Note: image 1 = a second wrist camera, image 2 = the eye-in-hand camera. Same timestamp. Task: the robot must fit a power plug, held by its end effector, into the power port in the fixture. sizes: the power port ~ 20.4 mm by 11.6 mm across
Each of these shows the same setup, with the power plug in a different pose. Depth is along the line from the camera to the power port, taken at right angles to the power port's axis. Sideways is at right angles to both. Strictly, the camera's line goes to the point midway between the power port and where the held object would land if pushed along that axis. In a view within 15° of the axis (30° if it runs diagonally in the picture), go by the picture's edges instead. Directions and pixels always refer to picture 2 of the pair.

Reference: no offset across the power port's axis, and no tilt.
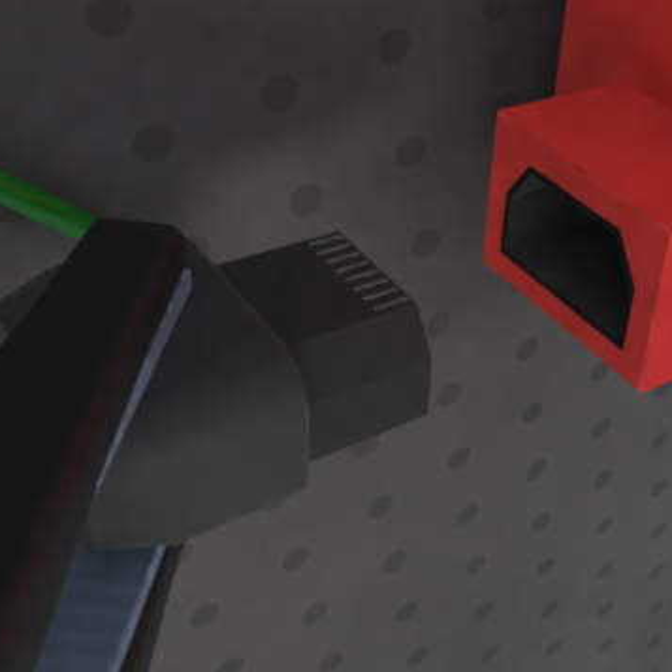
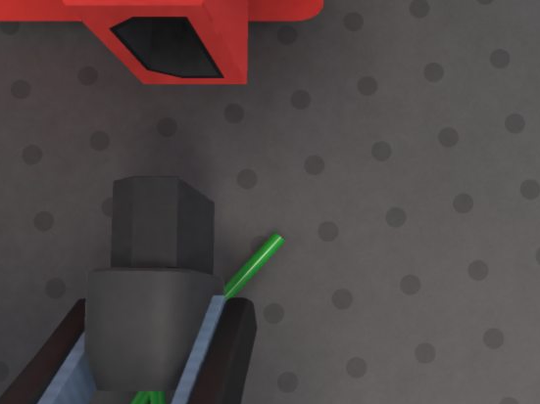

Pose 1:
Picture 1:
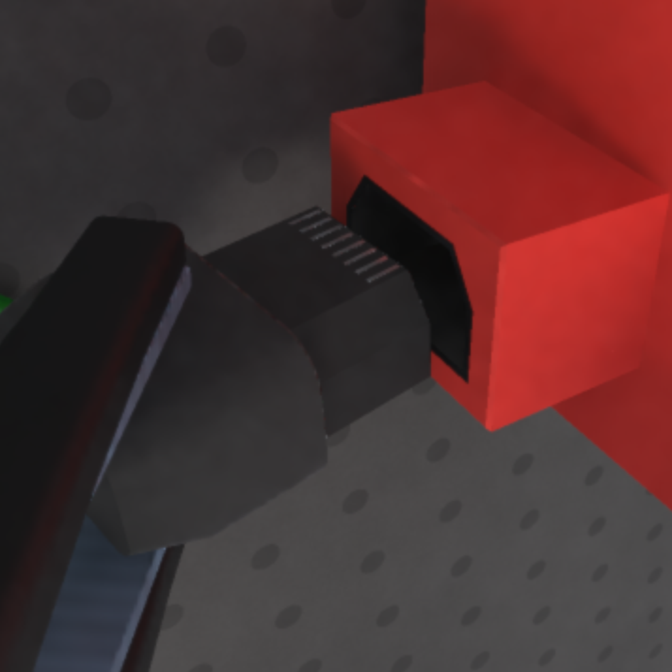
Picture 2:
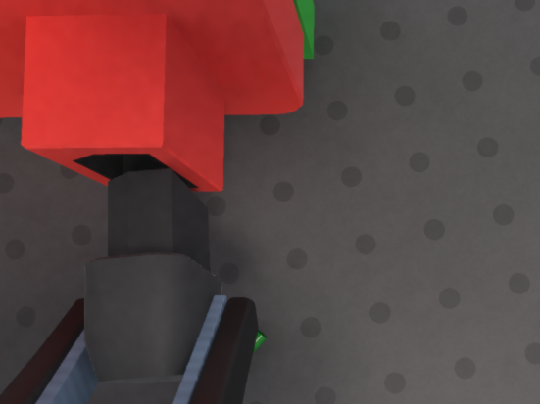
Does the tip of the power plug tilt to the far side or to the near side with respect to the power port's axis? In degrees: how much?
far side, 8°

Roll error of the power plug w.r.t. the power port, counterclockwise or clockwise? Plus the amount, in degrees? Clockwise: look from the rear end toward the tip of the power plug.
clockwise, 2°

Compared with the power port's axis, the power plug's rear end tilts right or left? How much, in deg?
right, 2°
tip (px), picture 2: (158, 191)

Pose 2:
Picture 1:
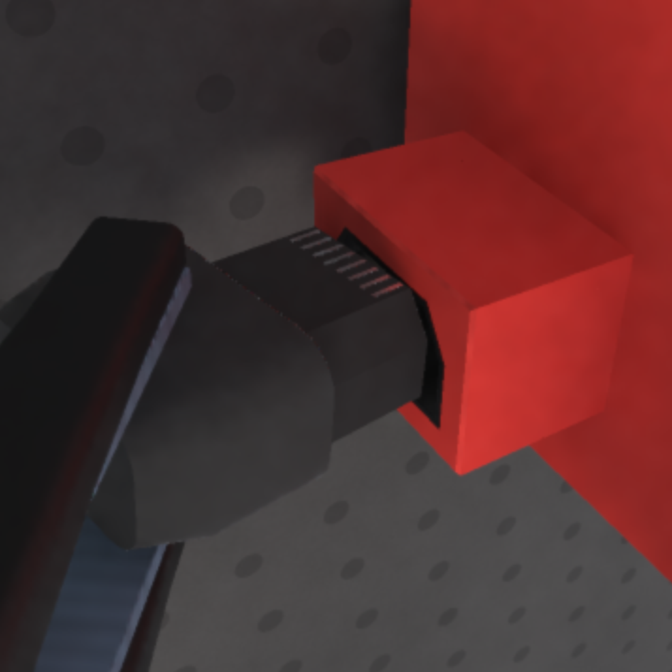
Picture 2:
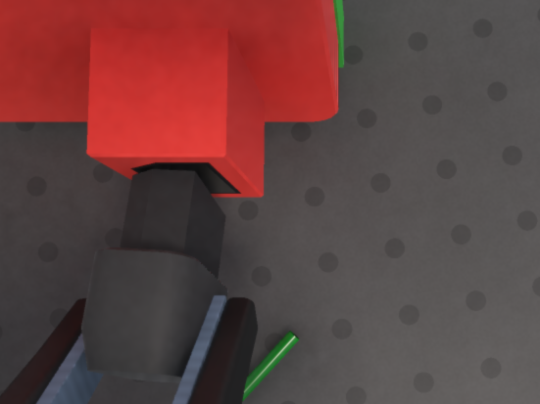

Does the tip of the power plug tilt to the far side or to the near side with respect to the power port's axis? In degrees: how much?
far side, 9°

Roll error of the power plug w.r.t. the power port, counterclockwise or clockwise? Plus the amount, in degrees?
0°

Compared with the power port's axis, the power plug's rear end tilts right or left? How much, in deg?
left, 6°
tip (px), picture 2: (180, 192)

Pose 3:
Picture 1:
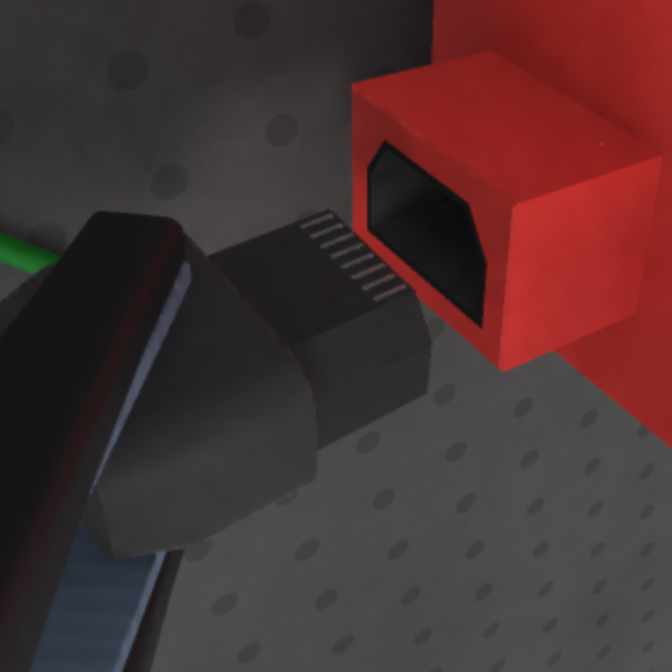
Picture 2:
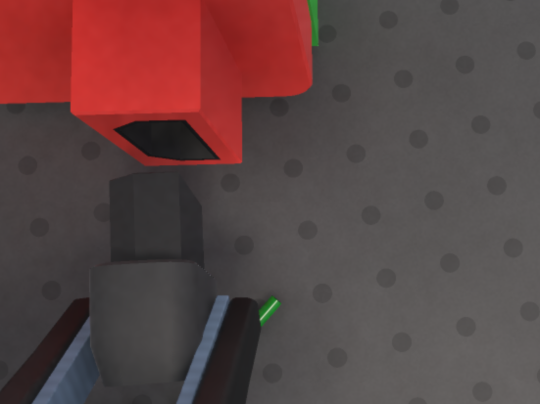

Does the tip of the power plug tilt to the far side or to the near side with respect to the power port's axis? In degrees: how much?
far side, 3°

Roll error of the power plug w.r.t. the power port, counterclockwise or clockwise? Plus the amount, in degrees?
clockwise, 7°

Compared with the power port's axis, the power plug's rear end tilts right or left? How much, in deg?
right, 2°
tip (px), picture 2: (157, 190)

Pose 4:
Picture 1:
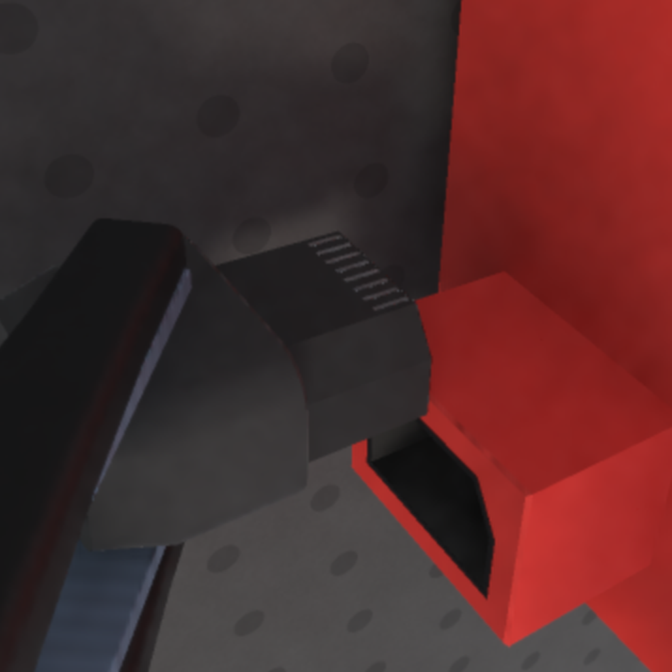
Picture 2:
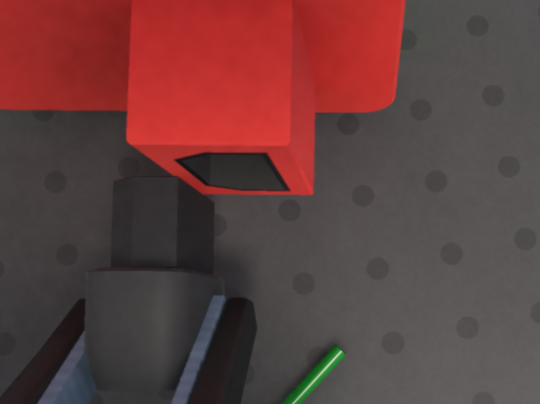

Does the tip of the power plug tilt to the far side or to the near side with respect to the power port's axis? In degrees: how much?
0°

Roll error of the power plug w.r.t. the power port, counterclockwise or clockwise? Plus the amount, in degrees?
0°

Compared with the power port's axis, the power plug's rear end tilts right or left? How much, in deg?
right, 1°
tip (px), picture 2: (165, 190)

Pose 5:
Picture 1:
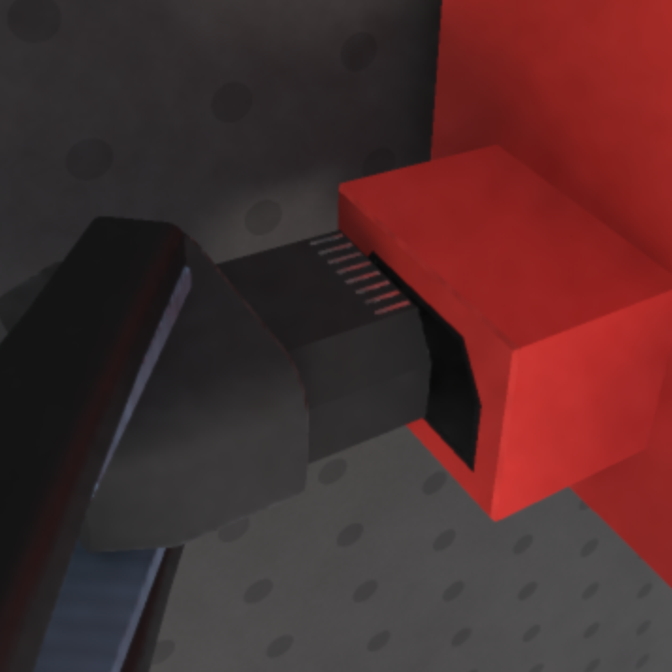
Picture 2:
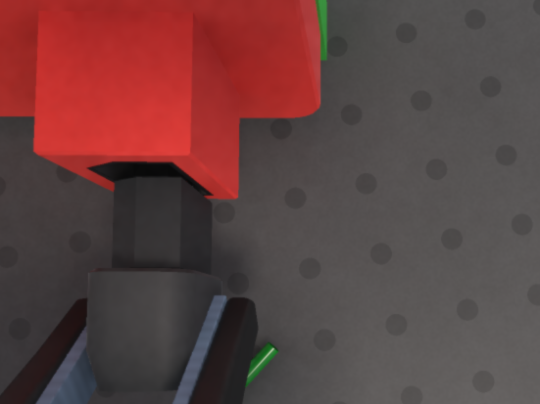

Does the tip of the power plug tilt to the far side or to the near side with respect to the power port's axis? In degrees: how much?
0°

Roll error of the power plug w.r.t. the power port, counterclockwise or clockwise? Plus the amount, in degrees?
clockwise, 2°

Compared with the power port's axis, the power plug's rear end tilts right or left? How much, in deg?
0°
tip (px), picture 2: (164, 190)
